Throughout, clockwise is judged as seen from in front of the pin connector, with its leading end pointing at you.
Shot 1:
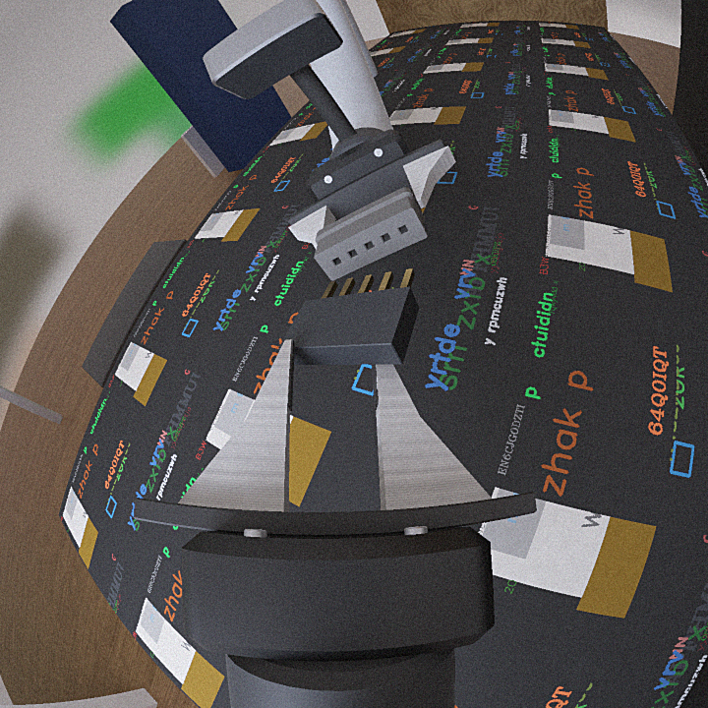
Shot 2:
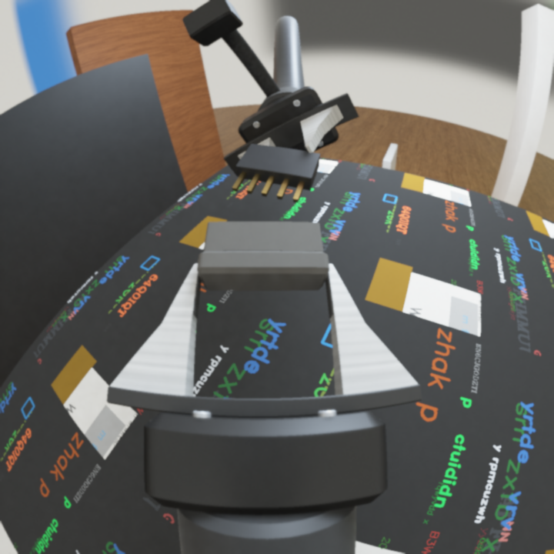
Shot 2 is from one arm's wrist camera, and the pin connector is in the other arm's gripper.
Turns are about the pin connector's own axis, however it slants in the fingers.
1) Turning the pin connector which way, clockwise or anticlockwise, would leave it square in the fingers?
anticlockwise
